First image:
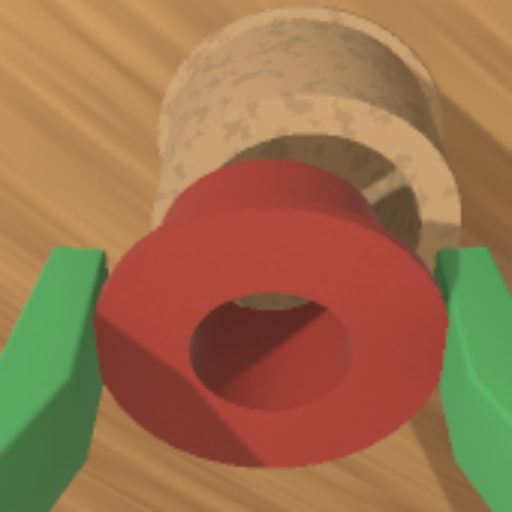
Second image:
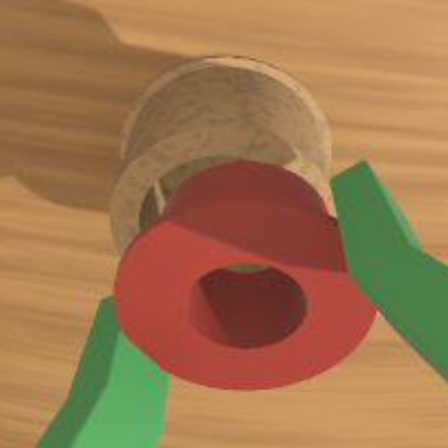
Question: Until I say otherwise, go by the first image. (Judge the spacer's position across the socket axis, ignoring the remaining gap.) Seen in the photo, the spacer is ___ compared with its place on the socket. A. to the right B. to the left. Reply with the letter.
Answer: B
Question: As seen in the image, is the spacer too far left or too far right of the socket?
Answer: Too far left
